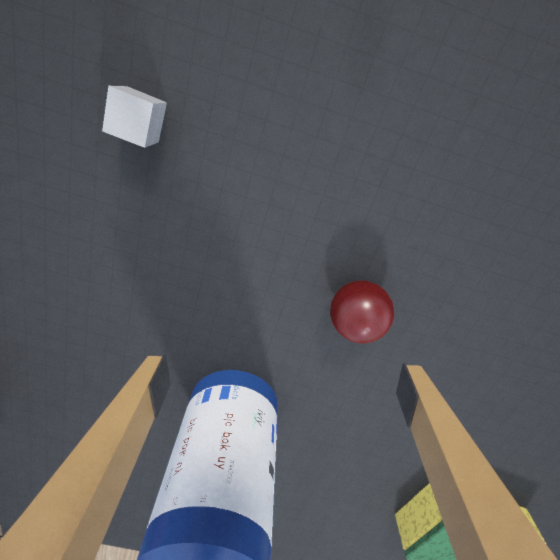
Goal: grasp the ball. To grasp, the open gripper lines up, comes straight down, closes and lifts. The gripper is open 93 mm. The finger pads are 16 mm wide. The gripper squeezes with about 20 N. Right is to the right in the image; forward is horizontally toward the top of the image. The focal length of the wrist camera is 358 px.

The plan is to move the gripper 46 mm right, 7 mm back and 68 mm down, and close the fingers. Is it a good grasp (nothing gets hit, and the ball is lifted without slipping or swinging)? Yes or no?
Yes

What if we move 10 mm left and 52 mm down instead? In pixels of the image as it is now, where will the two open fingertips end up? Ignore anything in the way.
(179, 302) and (354, 308)

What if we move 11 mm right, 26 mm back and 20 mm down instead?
(210, 381) and (402, 388)

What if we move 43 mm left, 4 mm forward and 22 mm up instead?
(23, 400) and (290, 410)

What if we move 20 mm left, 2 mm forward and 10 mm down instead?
(128, 347) and (345, 355)

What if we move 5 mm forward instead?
(166, 360) and (401, 368)

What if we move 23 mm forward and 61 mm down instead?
(197, 256) and (374, 262)
